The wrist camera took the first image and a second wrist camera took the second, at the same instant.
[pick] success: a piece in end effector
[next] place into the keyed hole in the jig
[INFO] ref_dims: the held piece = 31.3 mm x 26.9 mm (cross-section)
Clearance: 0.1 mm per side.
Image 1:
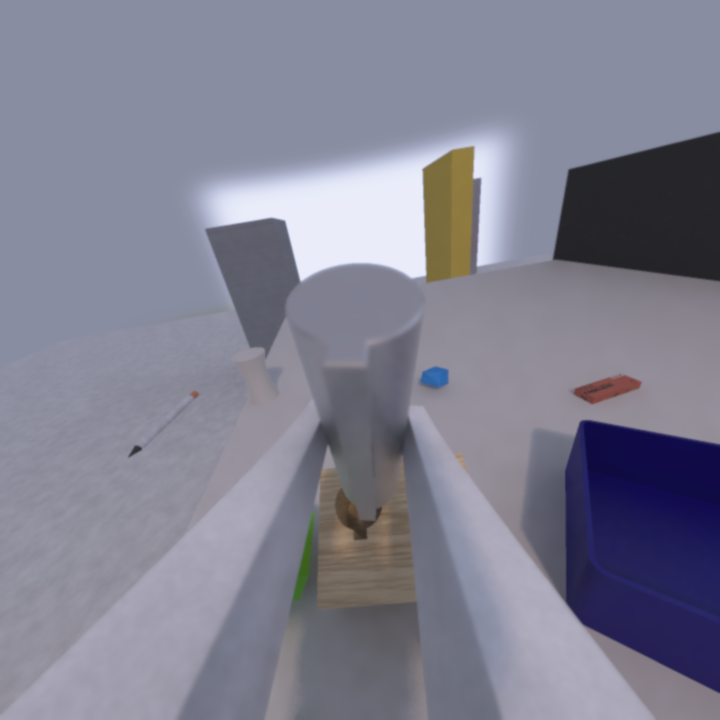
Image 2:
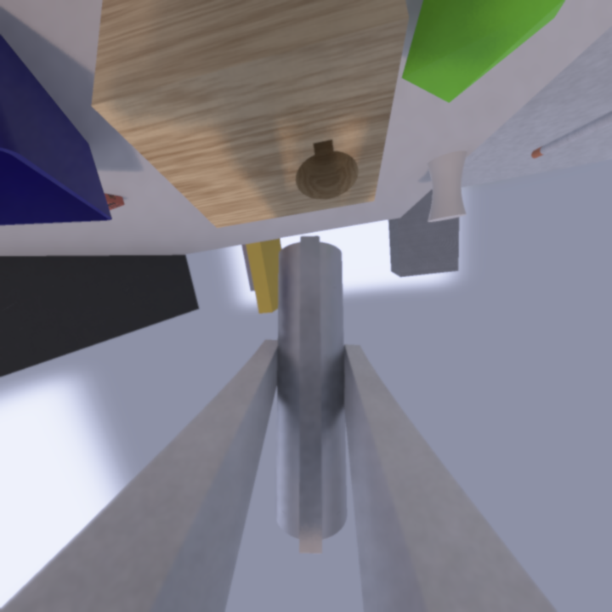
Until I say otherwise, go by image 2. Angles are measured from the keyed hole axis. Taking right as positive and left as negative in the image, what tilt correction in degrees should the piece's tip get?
-5°

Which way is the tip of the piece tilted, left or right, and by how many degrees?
Right, 5 degrees

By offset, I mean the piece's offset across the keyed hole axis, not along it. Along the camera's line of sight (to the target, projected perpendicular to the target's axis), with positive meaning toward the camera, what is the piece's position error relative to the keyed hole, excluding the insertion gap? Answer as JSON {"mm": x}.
{"mm": -4}

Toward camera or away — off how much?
4 mm away from the camera.

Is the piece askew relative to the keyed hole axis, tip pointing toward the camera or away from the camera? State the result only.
toward

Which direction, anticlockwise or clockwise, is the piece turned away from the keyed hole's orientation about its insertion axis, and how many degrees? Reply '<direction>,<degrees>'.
clockwise,8

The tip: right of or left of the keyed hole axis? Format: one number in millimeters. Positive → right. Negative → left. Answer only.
-10

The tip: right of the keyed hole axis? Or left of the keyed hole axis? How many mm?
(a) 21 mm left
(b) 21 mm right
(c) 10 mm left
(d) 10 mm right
c

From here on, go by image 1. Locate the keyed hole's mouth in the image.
x=358, y=503

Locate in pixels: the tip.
x=369, y=479

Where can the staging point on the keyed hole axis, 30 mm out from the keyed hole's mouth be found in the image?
x=349, y=489

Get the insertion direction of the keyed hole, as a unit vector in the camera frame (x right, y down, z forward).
[0.13, 0.60, 0.79]

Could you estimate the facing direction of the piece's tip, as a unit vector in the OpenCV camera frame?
[0.05, 0.65, 0.76]

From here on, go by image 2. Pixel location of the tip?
x=310, y=254

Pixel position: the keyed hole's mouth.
x=326, y=178

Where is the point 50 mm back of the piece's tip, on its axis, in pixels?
x=310, y=373

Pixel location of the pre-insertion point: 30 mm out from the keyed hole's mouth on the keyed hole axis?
x=333, y=242

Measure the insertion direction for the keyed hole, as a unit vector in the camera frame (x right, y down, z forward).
[-0.08, -0.98, 0.17]

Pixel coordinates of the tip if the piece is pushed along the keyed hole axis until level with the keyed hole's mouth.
x=304, y=187

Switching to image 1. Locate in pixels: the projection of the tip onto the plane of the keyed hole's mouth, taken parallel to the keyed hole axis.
x=375, y=495

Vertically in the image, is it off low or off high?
High

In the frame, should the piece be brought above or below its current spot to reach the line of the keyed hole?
Below
